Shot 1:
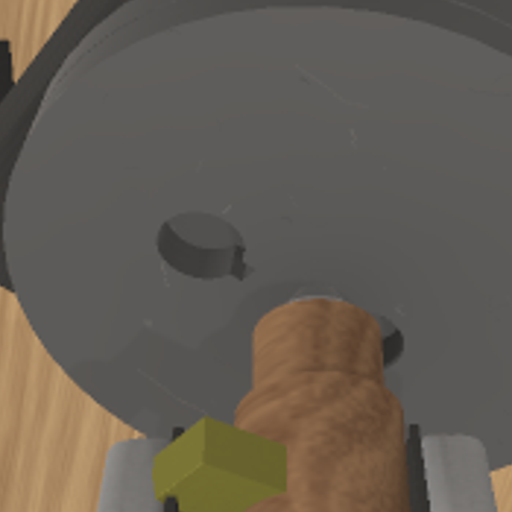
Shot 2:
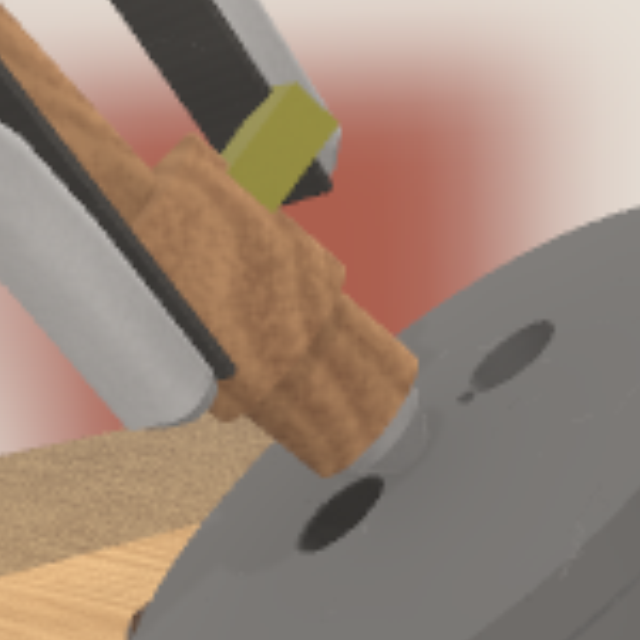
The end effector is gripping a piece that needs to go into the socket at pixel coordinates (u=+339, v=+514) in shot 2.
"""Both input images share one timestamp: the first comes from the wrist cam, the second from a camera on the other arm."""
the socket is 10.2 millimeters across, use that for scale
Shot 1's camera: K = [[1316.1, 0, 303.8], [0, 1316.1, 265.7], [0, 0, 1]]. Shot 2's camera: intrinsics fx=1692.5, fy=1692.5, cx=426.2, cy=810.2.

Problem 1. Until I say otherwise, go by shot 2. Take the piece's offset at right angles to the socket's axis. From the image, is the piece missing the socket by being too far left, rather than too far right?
No

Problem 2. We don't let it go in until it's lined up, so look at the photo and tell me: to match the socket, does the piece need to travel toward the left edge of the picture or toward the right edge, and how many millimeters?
Toward the left edge, 9.1 mm

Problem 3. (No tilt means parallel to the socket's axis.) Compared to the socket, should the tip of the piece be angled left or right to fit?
Left.

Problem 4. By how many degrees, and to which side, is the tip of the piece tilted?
11° to the right
